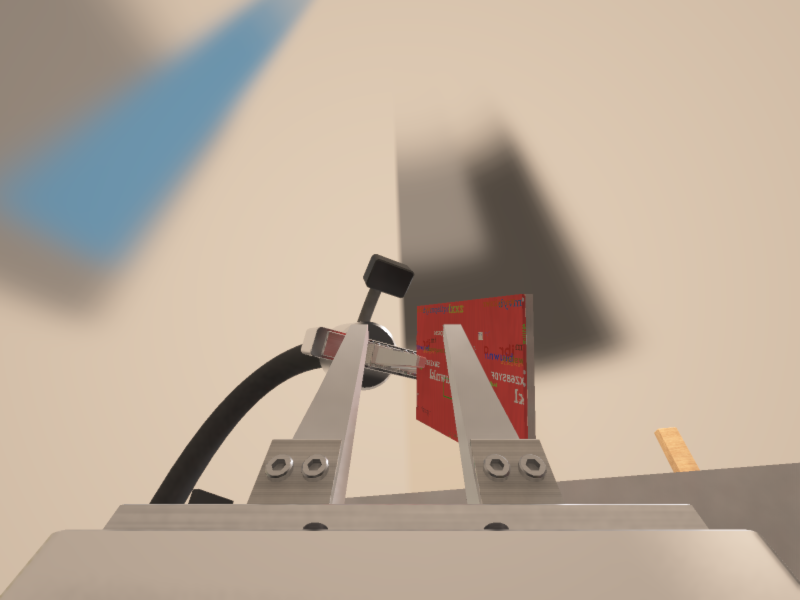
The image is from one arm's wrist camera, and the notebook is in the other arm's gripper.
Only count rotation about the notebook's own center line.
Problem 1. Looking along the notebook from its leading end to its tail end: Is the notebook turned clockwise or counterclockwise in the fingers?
Counterclockwise

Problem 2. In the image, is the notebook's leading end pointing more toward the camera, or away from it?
Toward

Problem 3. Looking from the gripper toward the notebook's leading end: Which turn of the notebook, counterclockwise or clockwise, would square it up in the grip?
Counterclockwise
